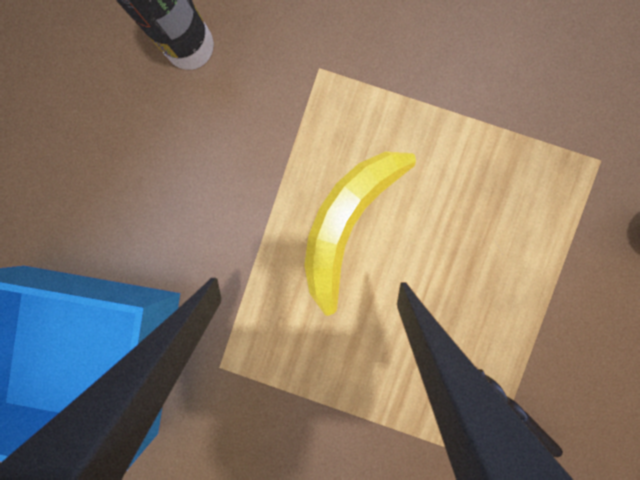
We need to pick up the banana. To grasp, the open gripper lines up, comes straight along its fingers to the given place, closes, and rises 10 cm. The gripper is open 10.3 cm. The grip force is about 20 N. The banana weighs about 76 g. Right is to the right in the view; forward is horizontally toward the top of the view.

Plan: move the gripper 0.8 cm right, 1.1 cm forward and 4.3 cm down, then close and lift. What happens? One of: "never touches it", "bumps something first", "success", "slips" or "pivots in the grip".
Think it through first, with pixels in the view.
Open fingertips: (254, 261) and (394, 265)
Their height above the table: 3.7 cm
Way in: clear.
Between the pads: nothing. They close 0.7 cm short of it.
Answer: never touches it

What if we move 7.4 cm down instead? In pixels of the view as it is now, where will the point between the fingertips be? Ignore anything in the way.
(314, 272)

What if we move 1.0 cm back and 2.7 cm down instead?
(311, 296)

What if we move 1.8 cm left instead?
(276, 290)
